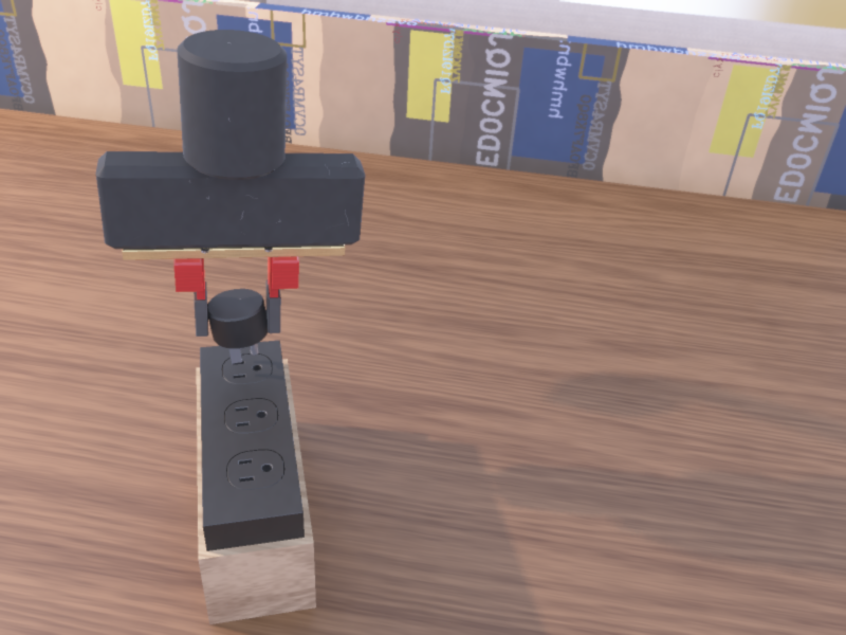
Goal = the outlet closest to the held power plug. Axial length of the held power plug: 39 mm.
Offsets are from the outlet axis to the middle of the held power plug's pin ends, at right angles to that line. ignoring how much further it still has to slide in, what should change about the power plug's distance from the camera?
make it closer
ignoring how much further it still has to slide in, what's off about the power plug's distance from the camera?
it's too far
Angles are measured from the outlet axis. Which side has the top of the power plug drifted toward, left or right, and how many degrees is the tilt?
Left, 4°
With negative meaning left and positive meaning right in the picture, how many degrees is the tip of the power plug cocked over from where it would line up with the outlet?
4°
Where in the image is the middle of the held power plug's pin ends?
(245, 354)
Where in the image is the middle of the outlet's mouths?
(247, 368)
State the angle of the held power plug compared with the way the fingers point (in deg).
8 degrees
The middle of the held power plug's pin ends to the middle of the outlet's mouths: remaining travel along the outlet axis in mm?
8.3 mm
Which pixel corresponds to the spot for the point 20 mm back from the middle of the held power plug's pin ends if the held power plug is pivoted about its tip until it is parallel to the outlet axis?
(242, 329)
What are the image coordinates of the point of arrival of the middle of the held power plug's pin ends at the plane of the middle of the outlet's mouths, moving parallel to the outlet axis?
(246, 364)
